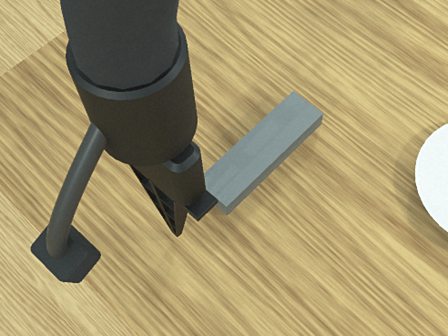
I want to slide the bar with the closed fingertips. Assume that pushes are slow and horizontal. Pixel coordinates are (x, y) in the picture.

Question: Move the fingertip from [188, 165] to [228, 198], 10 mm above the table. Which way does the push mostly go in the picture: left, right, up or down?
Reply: right

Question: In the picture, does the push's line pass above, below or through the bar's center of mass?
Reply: Below it

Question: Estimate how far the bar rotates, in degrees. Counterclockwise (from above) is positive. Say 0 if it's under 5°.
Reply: 24
